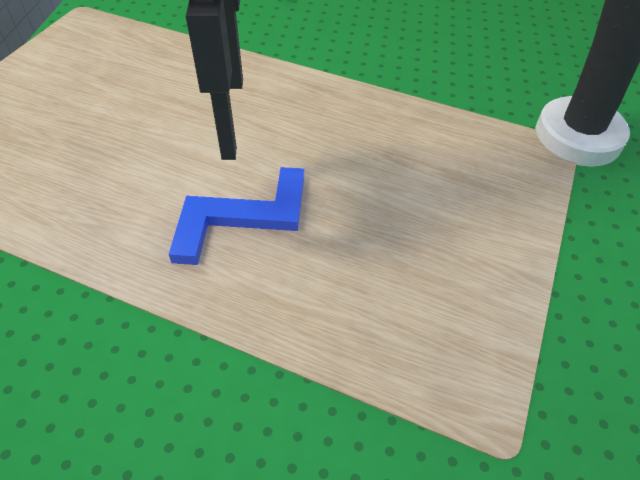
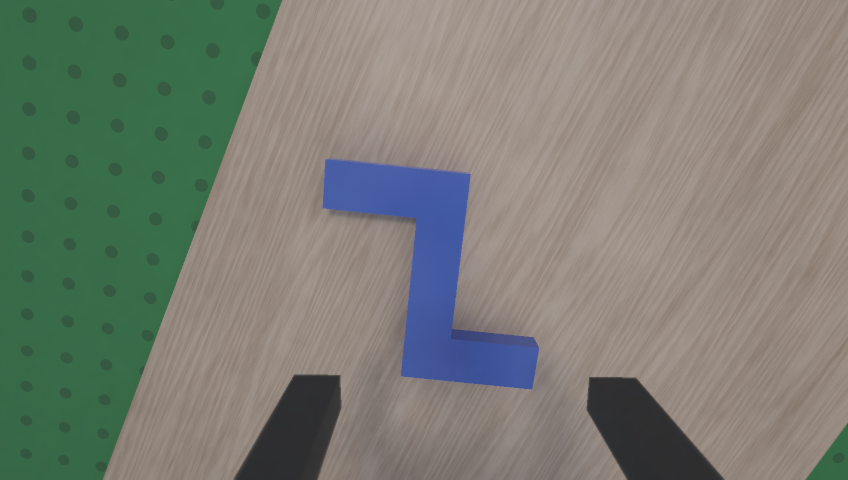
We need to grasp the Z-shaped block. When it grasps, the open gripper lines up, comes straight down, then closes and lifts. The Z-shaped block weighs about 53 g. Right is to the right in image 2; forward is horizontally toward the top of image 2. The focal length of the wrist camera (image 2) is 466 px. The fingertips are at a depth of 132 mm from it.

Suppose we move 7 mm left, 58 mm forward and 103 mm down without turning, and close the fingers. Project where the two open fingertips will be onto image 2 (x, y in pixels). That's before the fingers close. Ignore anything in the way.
(362, 166) and (510, 166)

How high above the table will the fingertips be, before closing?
9 mm

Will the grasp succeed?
No
